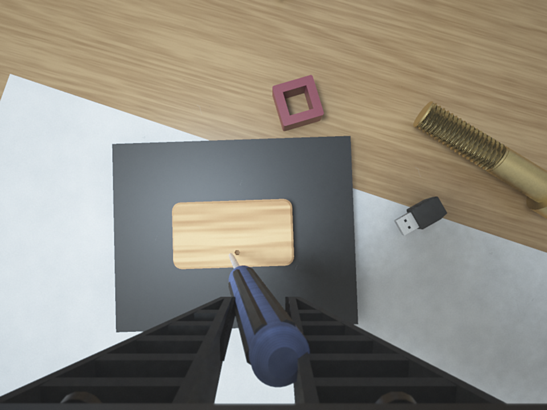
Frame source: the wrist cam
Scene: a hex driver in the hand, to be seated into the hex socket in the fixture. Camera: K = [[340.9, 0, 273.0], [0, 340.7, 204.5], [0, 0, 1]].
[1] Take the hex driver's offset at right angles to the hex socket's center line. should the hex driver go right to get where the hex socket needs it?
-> yes

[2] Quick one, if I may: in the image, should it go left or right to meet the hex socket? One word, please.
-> right

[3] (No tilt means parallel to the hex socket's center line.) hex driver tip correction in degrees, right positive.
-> 10

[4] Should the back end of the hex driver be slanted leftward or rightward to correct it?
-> It should be slanted leftward.
